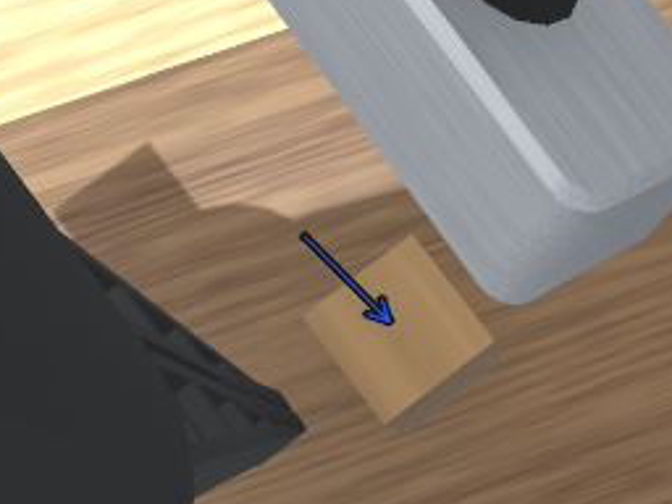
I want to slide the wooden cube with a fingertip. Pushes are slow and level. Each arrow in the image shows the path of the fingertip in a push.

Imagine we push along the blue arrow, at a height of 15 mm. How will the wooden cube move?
It slides along with almost no turn.
